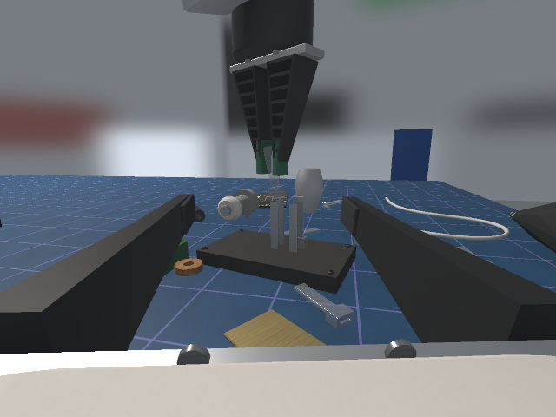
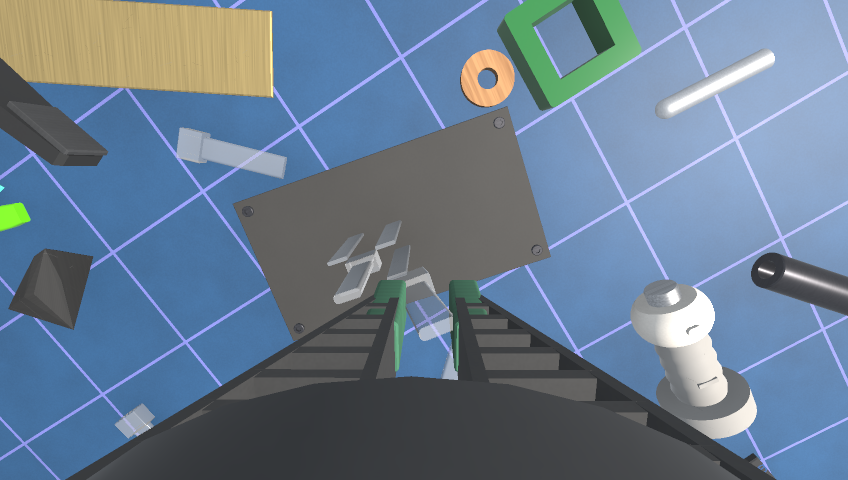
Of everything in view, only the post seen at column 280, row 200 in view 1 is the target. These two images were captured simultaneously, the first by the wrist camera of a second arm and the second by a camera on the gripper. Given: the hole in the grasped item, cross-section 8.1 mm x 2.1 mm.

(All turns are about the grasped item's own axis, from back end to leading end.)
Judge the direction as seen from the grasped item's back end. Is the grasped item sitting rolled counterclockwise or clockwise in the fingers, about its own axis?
Counterclockwise
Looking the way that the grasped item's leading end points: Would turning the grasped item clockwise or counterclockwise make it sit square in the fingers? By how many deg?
Clockwise, 18°
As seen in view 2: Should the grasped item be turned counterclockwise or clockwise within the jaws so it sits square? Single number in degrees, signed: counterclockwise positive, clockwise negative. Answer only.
-18
